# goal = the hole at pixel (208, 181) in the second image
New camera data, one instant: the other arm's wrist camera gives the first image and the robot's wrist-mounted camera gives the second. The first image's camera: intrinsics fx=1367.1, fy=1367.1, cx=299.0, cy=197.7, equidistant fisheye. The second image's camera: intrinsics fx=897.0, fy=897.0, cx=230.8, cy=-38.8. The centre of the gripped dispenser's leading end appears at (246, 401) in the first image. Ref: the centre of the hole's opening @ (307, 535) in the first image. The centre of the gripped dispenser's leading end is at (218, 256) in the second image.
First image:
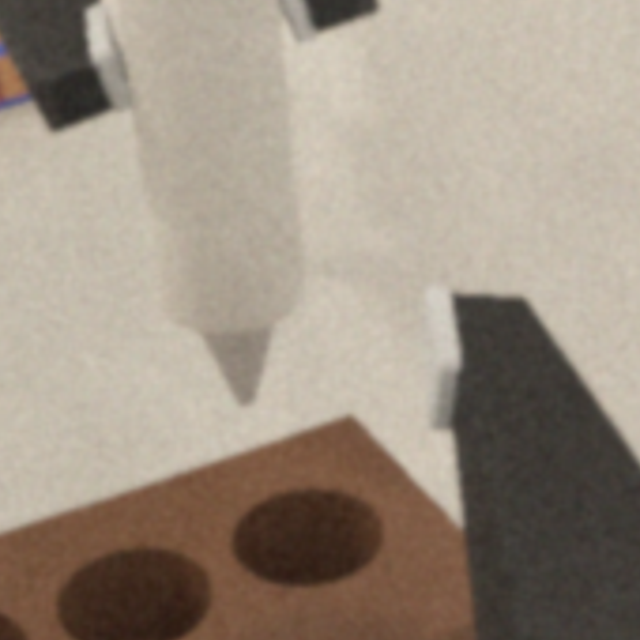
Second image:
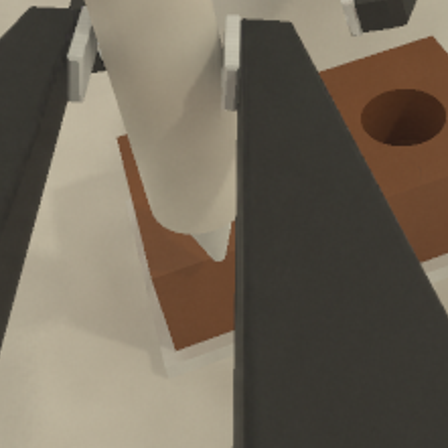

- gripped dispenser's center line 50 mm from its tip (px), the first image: (201, 31)
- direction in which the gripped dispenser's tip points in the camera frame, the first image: [0.08, 0.89, 0.44]
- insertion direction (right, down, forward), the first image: [0.08, 0.89, 0.44]
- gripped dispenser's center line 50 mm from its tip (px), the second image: (158, 34)
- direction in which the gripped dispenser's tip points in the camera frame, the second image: [0.18, 0.84, 0.51]
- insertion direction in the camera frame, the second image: [0.18, 0.84, 0.51]
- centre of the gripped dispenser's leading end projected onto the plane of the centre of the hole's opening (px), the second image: (223, 272)
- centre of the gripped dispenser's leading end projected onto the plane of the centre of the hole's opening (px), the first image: (249, 428)

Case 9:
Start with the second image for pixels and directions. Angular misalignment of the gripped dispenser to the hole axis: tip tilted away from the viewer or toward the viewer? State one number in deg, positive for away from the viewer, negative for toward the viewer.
0

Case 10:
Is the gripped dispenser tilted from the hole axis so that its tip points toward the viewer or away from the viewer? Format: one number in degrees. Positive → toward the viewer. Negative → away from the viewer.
0

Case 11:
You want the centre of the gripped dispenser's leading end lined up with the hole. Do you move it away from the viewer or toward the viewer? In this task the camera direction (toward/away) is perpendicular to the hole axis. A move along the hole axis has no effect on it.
away
